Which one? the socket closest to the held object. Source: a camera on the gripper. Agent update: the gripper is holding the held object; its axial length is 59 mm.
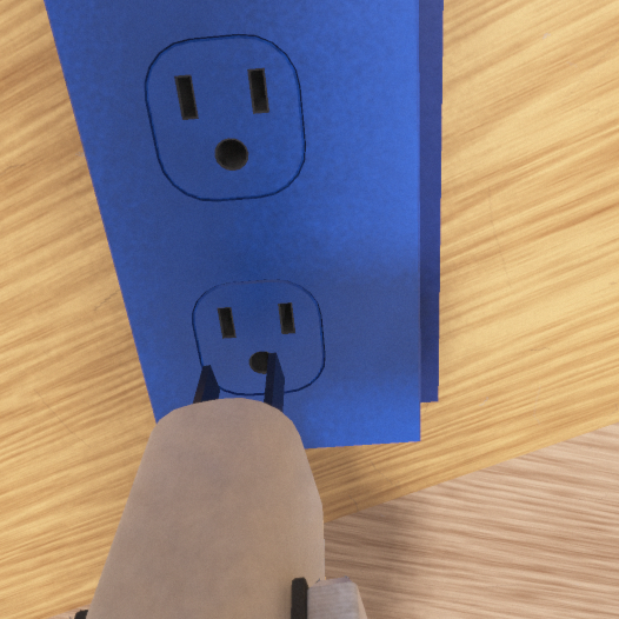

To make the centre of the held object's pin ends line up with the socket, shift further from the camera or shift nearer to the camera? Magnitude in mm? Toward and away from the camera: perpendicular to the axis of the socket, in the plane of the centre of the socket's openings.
2.1 mm nearer
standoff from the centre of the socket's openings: 12.6 mm
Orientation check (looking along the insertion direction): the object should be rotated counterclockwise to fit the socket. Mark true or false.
False
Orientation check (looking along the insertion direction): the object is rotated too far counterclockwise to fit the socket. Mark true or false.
True
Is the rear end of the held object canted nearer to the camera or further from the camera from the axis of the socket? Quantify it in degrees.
0.4 degrees further
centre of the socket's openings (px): [259, 340]
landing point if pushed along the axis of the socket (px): [257, 348]
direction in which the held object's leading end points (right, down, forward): [0.00, -0.38, 0.92]
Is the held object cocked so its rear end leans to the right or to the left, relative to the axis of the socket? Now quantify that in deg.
0.1 degrees right
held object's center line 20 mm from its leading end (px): [238, 487]
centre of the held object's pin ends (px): [251, 391]
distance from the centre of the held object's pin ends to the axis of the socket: 2.1 mm
